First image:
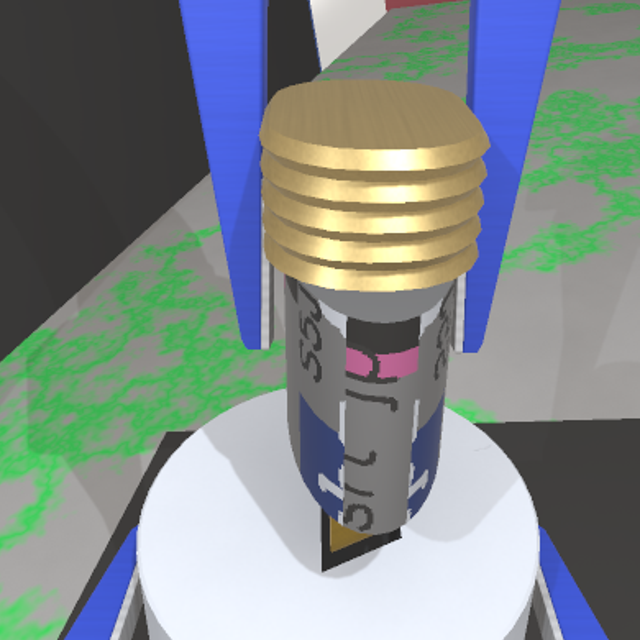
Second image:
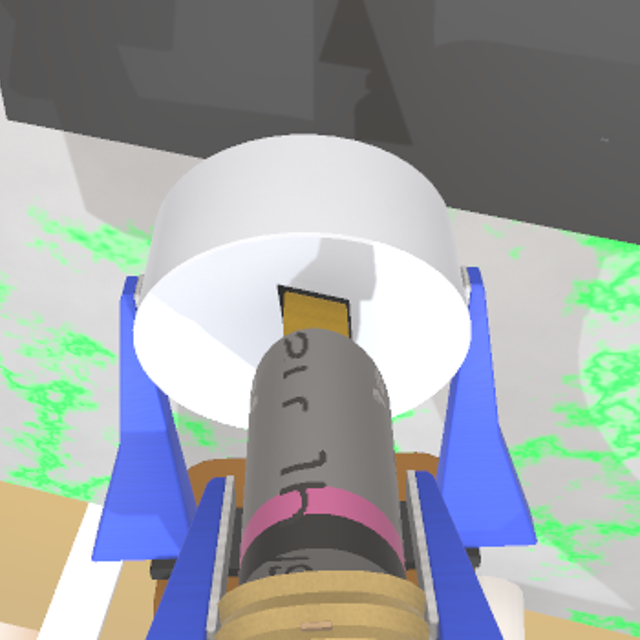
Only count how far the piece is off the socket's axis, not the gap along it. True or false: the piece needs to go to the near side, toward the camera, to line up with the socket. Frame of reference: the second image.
False
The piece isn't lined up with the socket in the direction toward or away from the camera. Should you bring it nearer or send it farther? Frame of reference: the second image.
Farther
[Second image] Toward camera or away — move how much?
0.7 mm away from the camera.
